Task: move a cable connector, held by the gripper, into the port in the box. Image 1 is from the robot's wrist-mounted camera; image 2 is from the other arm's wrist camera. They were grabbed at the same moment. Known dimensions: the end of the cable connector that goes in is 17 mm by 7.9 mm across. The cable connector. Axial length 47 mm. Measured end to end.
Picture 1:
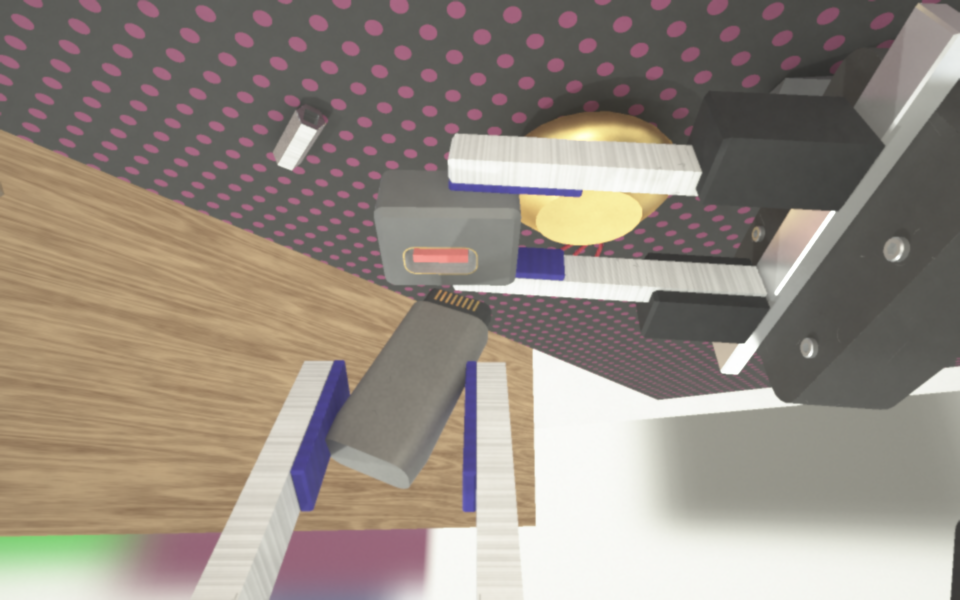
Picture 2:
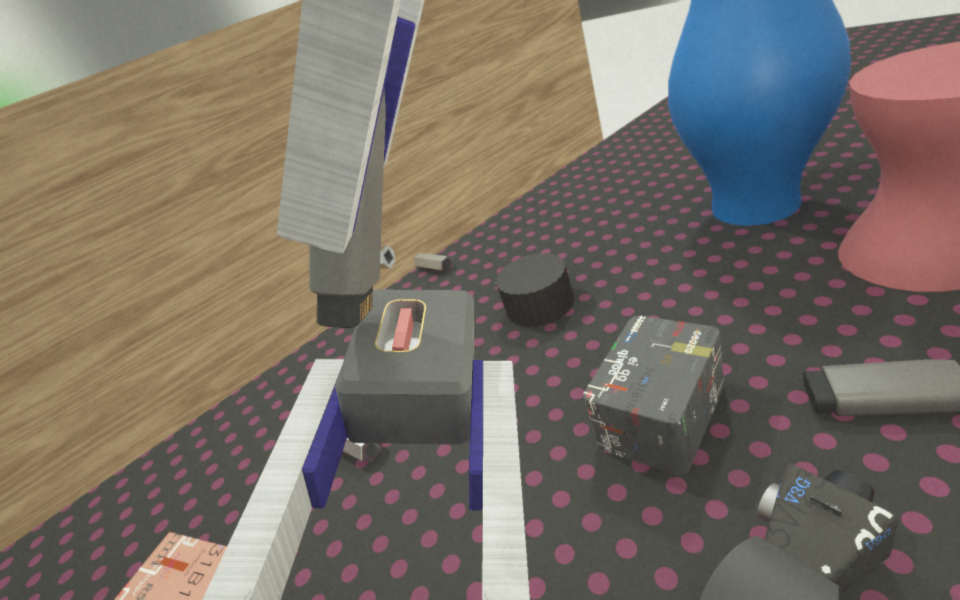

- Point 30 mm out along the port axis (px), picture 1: [433, 362]
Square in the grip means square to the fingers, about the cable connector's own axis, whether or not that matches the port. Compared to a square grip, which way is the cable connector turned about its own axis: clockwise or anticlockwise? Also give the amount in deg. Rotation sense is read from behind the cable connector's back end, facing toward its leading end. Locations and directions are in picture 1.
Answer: 1° clockwise
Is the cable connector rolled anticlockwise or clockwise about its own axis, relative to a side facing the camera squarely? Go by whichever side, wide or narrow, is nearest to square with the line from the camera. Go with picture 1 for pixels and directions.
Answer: Anticlockwise
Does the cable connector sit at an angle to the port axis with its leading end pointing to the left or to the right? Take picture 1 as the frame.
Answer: Right
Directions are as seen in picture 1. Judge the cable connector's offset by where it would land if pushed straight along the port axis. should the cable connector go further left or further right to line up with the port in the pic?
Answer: further left
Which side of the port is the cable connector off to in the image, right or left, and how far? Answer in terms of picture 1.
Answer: Right, 6 mm
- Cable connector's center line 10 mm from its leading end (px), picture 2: [347, 266]
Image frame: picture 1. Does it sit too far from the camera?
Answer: Yes.
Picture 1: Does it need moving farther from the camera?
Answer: No.
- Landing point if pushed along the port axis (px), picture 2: [350, 338]
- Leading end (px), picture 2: [346, 315]
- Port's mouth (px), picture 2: [401, 324]
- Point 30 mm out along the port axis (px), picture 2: [387, 194]
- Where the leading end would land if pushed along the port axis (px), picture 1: [461, 288]
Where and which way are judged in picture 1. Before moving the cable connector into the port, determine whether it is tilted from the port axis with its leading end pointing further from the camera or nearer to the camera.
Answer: Further
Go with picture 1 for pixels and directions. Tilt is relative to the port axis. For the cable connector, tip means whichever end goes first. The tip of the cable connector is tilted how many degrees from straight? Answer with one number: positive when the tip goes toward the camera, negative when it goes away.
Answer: -3°
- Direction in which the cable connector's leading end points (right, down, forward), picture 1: [0.37, -0.65, 0.67]
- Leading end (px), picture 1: [460, 305]
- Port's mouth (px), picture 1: [440, 261]
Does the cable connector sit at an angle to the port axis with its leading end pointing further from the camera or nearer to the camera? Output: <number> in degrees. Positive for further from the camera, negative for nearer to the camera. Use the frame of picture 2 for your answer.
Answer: -20
